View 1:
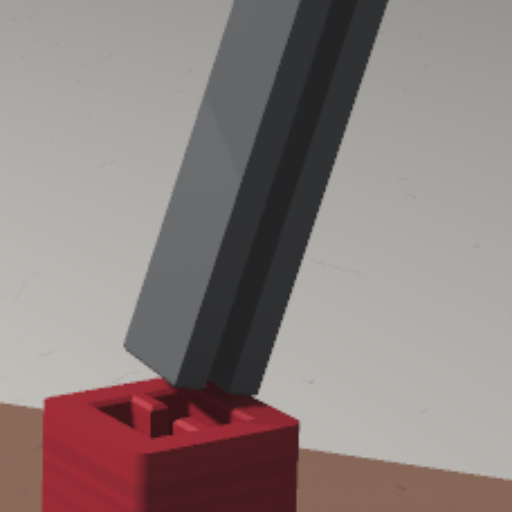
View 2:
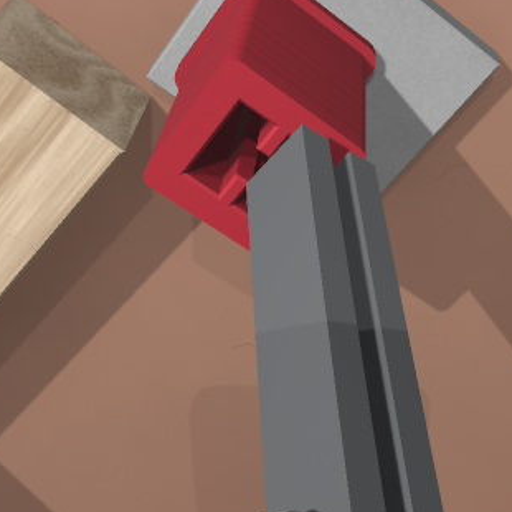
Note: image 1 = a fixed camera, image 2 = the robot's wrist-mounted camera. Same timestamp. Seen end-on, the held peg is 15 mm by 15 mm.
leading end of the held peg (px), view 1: [189, 373]
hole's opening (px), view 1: [170, 411]
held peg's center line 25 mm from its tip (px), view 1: [241, 214]
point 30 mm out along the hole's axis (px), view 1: [176, 209]
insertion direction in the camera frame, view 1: [-0.05, 0.97, 0.25]
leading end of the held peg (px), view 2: [310, 172]
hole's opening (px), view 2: [253, 167]
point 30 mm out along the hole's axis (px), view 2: [231, 266]
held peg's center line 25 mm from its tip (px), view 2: [324, 286]
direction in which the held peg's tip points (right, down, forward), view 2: [-0.11, -0.74, 0.66]
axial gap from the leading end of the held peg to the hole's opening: 2.7 mm
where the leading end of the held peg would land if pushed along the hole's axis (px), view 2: [310, 164]
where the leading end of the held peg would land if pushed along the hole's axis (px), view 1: [188, 391]
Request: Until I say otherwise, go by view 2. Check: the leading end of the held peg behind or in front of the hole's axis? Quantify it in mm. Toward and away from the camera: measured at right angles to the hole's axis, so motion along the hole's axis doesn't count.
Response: 2.4 mm in front
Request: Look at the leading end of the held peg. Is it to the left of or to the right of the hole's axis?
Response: right
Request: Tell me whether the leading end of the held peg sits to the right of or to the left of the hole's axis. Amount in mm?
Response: 9.3 mm right
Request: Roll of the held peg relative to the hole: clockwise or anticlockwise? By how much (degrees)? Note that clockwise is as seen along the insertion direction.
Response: 1° clockwise
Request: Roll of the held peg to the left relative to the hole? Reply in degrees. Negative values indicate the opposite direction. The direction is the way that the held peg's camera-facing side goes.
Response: -1
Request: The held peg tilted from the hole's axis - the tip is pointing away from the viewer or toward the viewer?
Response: toward
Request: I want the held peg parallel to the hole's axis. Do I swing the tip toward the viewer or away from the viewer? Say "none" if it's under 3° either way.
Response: away
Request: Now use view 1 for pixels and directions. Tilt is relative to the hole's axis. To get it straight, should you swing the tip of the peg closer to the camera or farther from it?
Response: farther
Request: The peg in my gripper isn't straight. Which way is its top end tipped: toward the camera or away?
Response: Away from the camera.
